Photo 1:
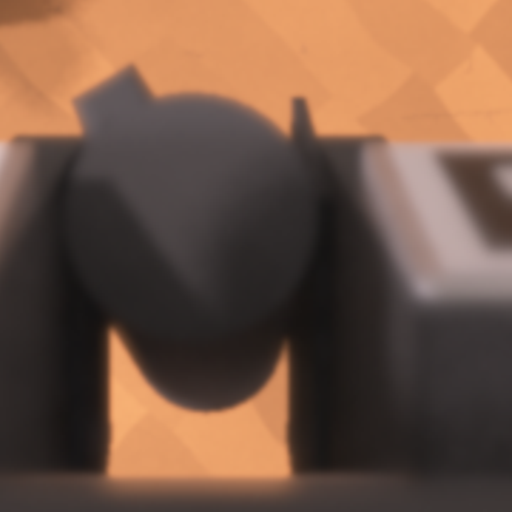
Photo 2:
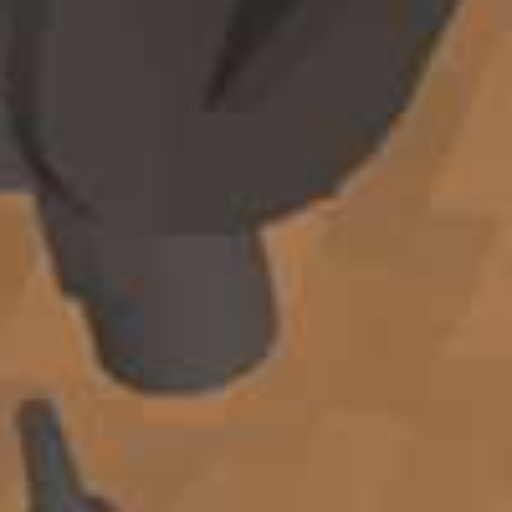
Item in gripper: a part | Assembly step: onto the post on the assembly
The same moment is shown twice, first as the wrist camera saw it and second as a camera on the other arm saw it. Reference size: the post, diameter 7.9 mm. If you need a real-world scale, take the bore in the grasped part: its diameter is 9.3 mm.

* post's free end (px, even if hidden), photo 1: [200, 197]
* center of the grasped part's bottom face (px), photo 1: [207, 335]
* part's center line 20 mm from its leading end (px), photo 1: [202, 297]
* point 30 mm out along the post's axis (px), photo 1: [201, 108]
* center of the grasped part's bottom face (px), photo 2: [187, 334]
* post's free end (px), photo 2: [34, 411]
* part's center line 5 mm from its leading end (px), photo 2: [173, 275]
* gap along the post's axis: 0.4 mm
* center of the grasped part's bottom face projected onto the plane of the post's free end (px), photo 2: [188, 338]
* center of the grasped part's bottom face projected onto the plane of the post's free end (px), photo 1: [207, 335]

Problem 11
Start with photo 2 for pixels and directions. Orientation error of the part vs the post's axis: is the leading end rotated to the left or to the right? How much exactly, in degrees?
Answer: 2 degrees right

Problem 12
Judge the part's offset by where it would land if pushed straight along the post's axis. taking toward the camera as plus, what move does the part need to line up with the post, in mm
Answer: +3.4 mm

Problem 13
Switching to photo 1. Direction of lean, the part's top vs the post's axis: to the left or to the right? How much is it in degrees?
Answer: 1 degree left

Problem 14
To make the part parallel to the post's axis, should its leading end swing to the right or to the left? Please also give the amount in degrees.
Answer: 1 degree left

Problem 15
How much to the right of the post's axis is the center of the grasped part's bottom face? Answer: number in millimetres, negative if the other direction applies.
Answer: 0.5
